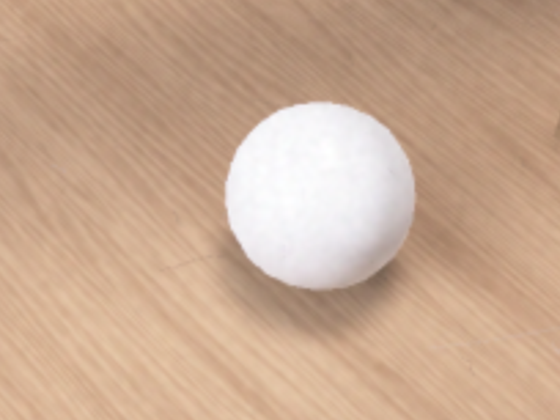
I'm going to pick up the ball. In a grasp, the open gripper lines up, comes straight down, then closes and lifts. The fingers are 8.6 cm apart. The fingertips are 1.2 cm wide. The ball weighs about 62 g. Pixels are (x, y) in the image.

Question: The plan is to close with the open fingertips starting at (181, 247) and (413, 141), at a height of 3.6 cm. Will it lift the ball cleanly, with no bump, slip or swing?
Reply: Yes
